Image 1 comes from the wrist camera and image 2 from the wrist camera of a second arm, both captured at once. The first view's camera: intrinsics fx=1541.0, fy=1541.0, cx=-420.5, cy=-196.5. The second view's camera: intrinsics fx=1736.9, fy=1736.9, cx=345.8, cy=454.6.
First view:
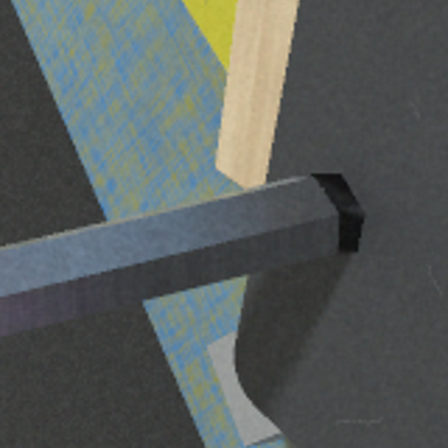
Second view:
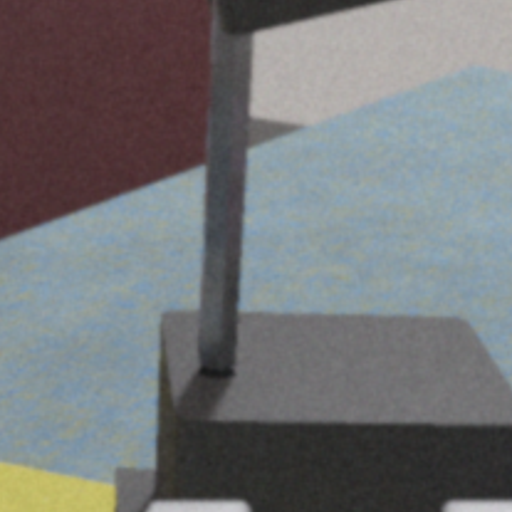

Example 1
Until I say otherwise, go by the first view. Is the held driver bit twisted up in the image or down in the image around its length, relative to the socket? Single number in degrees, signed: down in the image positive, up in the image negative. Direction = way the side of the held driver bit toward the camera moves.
-3
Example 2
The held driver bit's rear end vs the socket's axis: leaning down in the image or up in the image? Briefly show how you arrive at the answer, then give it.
Tip at (317, 213)
30 mm back along its center line: (2, 290)
If it were straight, that would be at (7, 252)
The difference has a component of 37.6 px down in the image
At about 12.81 px/mm, that's 37.6 / 12.81 = 2.9 mm
Its rear end leans asin(2.9 / 30) = 6° that way, so its tip points up in the image
=> down
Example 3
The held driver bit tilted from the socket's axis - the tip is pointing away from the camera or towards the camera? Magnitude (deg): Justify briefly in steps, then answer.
Tip at (317, 213)
30 mm back along its center line: (2, 290)
If it were straight, that would be at (7, 252)
The difference has a component of 14.4 px away from the camera
At about 5.81 px/mm, that's 14.4 / 5.81 = 2.5 mm
Its rear end leans asin(2.5 / 30) = 5° that way, so its tip points towards the camera
=> 5° towards
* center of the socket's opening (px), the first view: (333, 213)
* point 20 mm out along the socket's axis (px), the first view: (132, 238)
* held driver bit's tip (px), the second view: (216, 363)
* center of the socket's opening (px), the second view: (216, 371)
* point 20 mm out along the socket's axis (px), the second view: (221, 264)
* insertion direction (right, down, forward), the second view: [-0.07, 0.92, 0.38]
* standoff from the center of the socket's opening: 1.6 mm
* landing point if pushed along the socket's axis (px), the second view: (216, 371)
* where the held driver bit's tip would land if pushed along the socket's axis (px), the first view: (332, 211)
